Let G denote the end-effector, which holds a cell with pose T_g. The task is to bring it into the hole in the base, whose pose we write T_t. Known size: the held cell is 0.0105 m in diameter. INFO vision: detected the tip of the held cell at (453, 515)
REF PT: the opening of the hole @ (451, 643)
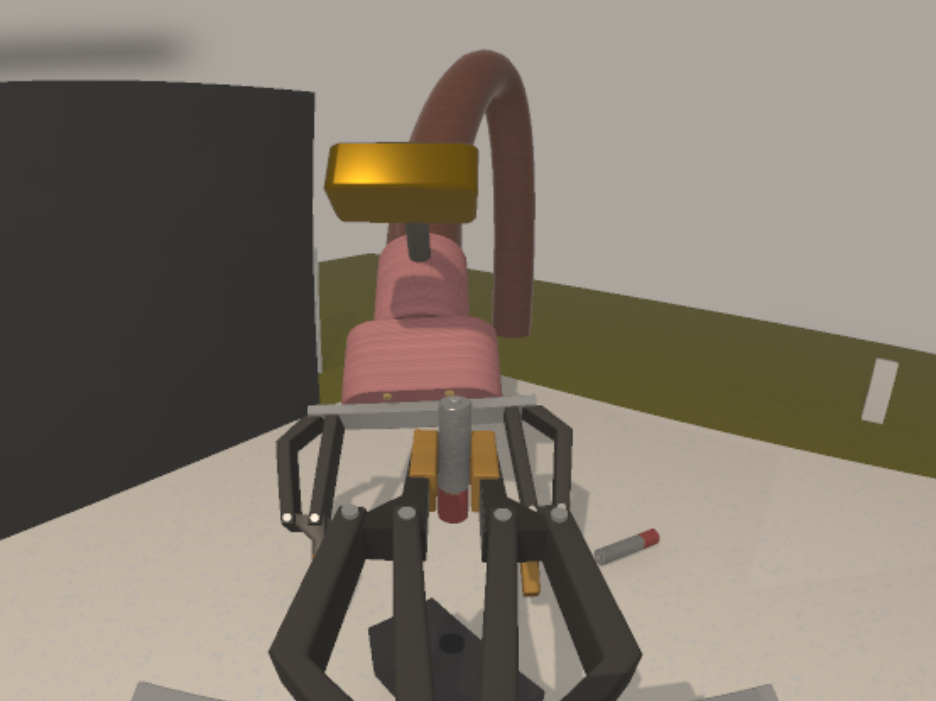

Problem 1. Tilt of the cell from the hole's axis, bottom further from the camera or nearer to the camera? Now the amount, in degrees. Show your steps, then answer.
Bottom at (453, 515)
30 mm back along its center line: (454, 441)
If it were straight, that would be at (454, 440)
The difference has a component of 0.2 px nearer to the camera
At about 1.47 px/mm, that's 0.2 / 1.47 = 0.1 mm
Its back end leans asin(0.1 / 30) = 0° that way
=> 0 degrees
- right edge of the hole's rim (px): (465, 643)
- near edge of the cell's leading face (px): (453, 524)
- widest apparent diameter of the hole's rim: 28 px
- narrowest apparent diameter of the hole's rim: 20 px
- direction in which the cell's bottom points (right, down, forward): [-0.04, 0.97, 0.26]
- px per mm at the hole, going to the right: 2.4
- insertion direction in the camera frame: [-0.04, 0.97, 0.25]
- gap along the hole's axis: 68.9 mm
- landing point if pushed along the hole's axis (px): (451, 643)
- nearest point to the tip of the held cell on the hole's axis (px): (453, 515)
